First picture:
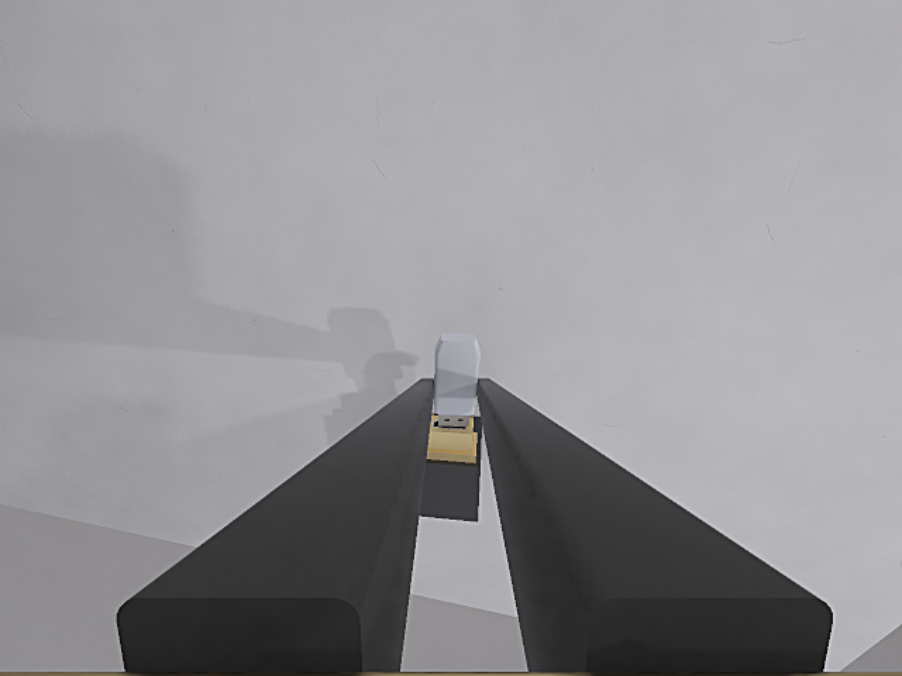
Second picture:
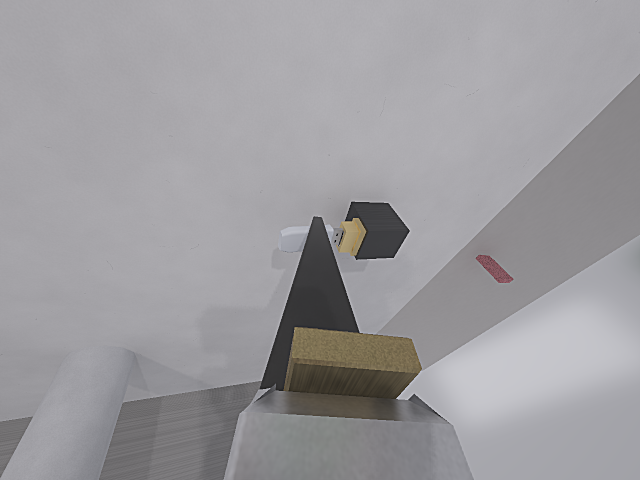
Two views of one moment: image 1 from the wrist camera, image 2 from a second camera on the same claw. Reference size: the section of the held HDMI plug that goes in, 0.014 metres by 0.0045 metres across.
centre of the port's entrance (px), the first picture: (449, 424)
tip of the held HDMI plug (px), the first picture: (453, 423)
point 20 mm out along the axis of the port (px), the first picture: (449, 386)
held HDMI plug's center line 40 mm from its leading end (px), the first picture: (457, 350)
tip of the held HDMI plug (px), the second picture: (339, 235)
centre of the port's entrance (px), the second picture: (340, 237)
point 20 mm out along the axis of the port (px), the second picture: (314, 237)
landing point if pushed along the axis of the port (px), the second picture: (340, 235)
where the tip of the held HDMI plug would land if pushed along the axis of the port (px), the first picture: (453, 424)

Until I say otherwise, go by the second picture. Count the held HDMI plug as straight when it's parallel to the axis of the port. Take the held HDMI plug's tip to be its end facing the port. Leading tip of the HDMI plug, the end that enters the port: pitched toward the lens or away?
Away

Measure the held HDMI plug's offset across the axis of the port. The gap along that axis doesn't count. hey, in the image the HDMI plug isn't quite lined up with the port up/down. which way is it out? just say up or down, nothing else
up

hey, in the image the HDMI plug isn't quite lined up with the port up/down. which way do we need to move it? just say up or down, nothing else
down

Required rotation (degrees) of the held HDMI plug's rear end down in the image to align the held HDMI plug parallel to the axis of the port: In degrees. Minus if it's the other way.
-3

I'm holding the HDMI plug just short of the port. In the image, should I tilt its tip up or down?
Down
